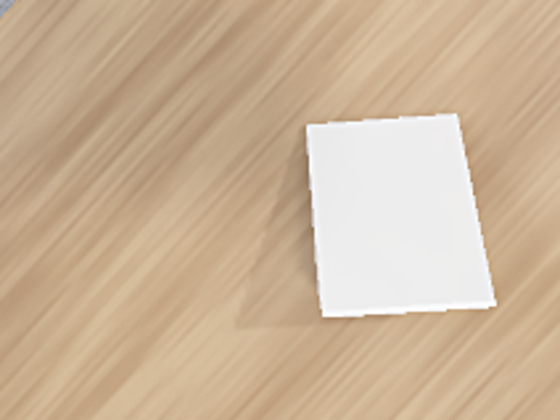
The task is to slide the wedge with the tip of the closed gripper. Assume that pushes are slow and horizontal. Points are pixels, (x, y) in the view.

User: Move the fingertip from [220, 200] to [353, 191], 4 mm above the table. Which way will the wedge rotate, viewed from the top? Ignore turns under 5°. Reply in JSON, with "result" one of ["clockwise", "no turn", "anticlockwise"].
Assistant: {"result": "clockwise"}
